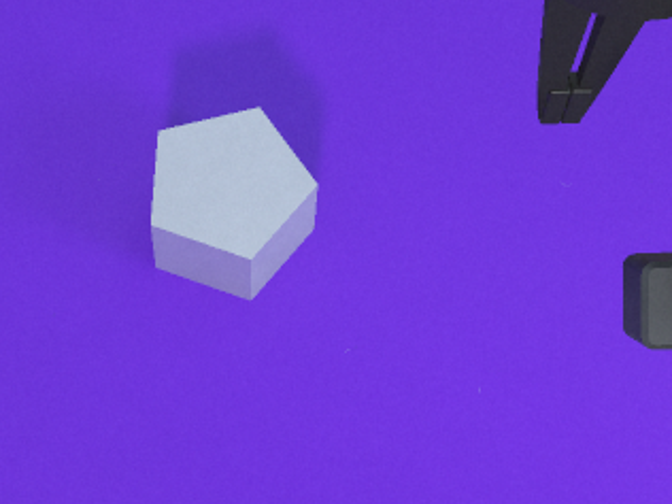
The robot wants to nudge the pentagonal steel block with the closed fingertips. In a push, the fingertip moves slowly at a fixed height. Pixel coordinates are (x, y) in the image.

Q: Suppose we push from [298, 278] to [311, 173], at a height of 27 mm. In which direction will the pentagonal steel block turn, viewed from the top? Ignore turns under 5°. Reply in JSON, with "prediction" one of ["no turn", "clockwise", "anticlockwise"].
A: {"prediction": "anticlockwise"}
